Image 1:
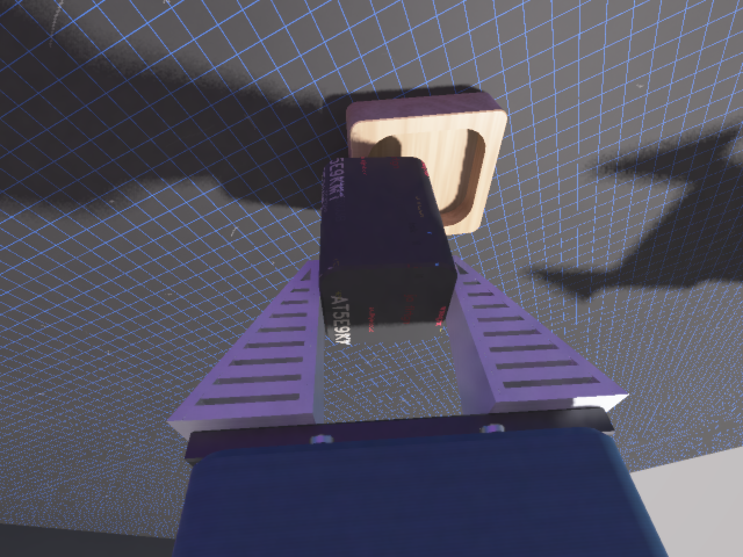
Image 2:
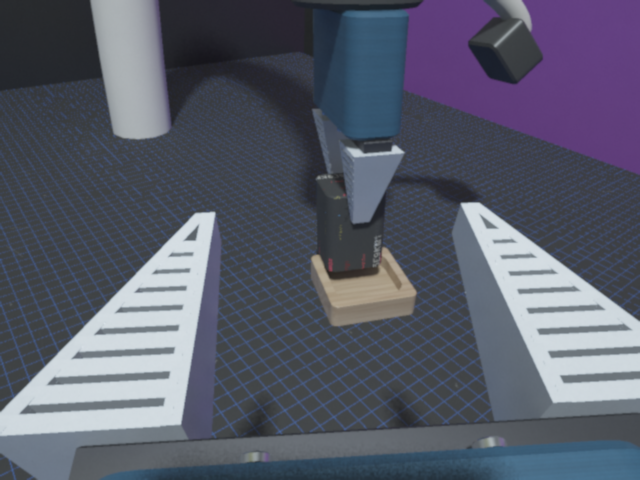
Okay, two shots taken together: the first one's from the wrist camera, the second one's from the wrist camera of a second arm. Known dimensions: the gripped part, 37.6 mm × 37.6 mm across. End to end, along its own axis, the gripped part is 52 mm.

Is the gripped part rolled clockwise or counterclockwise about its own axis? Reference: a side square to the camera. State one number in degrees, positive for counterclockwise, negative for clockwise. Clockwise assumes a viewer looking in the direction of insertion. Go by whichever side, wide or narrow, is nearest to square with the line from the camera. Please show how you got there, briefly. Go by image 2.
Across its leading end, its midline runs from (322, 258) to (373, 252)
Square to the camera, that would run from (321, 254) to (375, 256)
So it's rolled about 17° counterclockwise
So: 17
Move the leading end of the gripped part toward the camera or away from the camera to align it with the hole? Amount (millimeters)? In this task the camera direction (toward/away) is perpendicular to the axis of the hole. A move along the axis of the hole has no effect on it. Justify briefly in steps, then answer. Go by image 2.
Image 2: leading end at (348, 255), hole at (361, 274)
Image 1: leading end at (374, 200), hole at (424, 185)
Let g be the gap along the axis, d the offset away from image 2's camera, and s the offset to the right in image 2
s ≈ -10.0 mm
In image 2 it looks 11.5 mm out along the axis: 0.81 g + 0.59 d + 0.01 s = 11.5
In image 1 it looks -2.9 mm out along the axis: 0.61 g - 0.56 d - 0.56 s = -2.9
Solving: g = 1.8 mm, d = 17.2 mm
So: 17.2 mm toward
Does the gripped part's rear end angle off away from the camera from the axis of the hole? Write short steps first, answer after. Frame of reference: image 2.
If it were straight, the gripped part would be seen about 56° from end-on
It's seen about 59° from end-on
Its rear end leans 59 - 56 = 3° away from the camera, so its leading end points toward the camera
So: Yes
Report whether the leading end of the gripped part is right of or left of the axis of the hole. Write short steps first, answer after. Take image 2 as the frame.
Leading end at (348, 255), hole at (361, 274)
Gap along the axis ≈ 1.8 mm
Pushed straight in, it lands at (348, 257)
Its miss has a component of 15.4 px left
Scale that way ≈ 1.53 px/mm
Offset = 15.4 / 1.53 = 10.1 mm
So: Left
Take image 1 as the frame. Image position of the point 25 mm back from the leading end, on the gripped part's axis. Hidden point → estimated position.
(379, 245)
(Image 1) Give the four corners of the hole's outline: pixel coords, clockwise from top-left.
(366, 136), (491, 126), (468, 224), (369, 234)
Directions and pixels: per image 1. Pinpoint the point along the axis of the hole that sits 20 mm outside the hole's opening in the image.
(437, 218)
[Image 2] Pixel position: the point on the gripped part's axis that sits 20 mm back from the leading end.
(348, 228)
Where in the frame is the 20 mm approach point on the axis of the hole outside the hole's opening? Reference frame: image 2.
(364, 248)
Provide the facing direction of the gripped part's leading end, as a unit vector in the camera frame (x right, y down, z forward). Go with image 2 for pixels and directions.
[0.00, 0.88, 0.48]
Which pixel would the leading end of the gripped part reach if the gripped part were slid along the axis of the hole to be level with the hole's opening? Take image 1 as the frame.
(373, 197)
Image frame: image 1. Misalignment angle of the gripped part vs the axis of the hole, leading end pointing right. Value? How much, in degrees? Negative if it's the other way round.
4
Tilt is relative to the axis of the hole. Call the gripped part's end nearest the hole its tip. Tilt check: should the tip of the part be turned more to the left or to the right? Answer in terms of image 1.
left
